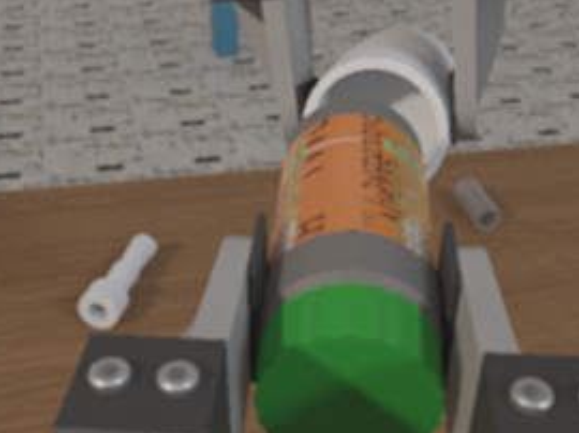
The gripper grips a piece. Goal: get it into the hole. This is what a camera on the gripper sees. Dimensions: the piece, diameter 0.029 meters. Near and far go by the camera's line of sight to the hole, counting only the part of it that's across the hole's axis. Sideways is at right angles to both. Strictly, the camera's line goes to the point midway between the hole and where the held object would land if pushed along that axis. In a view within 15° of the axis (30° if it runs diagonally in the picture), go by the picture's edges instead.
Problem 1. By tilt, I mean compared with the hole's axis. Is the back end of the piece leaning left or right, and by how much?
Right, 12.9°
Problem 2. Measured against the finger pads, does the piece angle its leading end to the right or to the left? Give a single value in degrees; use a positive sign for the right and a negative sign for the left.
0.0
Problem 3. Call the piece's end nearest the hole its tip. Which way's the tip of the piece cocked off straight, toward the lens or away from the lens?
Toward
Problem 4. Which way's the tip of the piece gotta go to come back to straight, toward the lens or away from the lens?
Away
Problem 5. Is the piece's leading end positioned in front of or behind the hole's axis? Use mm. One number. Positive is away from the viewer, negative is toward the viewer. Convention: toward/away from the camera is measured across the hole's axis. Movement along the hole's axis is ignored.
-3
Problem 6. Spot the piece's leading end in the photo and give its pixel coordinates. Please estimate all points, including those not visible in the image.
(354, 157)
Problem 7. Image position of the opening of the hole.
(373, 133)
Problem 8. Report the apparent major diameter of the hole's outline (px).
128 px
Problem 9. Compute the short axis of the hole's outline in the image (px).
123 px
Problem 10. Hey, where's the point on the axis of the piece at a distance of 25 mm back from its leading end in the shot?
(352, 221)
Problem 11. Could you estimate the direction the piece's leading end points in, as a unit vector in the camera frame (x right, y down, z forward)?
[0.05, -0.62, 0.79]
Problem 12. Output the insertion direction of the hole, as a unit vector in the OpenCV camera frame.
[0.21, -0.46, 0.86]
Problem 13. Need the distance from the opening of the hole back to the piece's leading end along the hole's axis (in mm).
28 mm
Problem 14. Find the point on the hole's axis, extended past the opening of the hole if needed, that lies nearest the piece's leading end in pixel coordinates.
(353, 171)
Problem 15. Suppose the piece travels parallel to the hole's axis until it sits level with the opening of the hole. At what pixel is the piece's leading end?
(374, 120)
